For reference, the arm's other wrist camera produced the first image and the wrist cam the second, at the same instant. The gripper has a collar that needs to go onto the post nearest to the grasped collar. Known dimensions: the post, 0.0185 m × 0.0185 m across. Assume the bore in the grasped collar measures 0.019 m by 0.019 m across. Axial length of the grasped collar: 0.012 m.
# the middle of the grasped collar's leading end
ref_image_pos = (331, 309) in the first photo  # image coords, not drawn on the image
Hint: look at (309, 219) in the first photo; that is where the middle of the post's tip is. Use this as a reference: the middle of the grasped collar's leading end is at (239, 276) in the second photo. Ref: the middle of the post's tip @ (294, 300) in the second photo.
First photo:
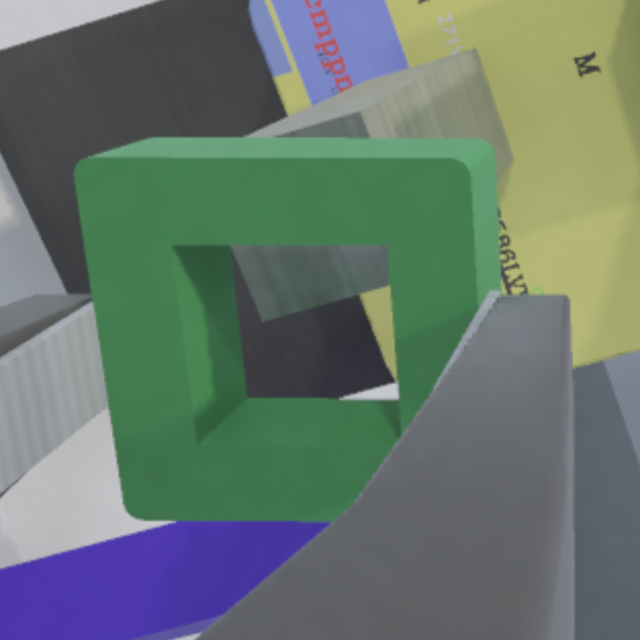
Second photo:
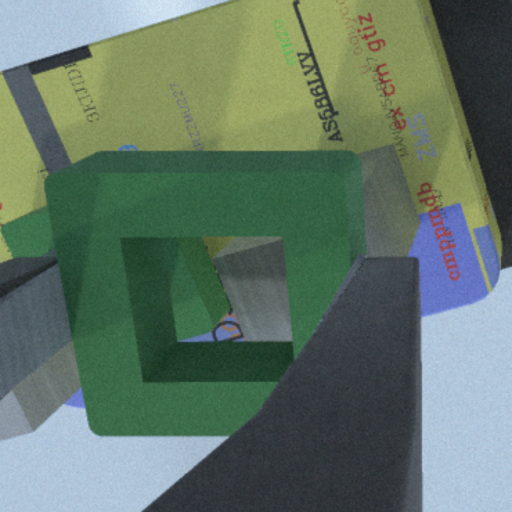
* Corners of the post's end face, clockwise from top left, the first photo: (193, 160), (360, 110), (422, 276), (262, 321)
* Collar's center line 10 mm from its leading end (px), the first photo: (296, 341)
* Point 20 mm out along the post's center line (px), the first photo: (236, 274)
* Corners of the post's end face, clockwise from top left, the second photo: (211, 259), (332, 224), (375, 339), (258, 371)
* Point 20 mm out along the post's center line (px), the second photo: (254, 357)
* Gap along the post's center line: 9 mm
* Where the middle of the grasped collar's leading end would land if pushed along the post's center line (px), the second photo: (259, 255)
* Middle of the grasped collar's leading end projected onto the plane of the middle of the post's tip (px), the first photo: (358, 281)
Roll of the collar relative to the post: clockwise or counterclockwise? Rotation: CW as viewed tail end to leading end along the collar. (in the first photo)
Clockwise
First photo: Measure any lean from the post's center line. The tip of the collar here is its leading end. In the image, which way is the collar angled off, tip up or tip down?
Tip down
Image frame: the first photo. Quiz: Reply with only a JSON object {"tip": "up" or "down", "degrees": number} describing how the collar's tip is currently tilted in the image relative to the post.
{"tip": "down", "degrees": 2}
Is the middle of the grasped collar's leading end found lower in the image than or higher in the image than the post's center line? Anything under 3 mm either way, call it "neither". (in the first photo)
Lower
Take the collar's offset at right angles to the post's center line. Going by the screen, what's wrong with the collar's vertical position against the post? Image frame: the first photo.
It's low
